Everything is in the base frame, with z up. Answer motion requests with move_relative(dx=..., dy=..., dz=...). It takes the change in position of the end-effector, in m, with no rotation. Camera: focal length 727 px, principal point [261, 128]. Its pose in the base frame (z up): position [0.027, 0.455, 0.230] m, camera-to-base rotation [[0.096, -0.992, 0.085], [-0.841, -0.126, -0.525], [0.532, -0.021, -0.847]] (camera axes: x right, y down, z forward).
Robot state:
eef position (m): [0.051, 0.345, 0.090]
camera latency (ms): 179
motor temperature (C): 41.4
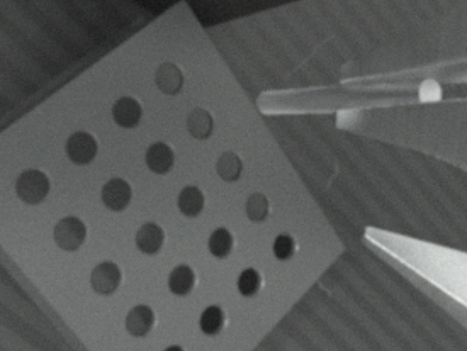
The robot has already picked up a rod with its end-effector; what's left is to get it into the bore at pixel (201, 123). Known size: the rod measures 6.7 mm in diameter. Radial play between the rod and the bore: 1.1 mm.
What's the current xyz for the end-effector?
[0.051, 0.345, 0.090]

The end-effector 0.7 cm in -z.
move_relative(dx=0.000, dy=0.000, dz=-0.007)
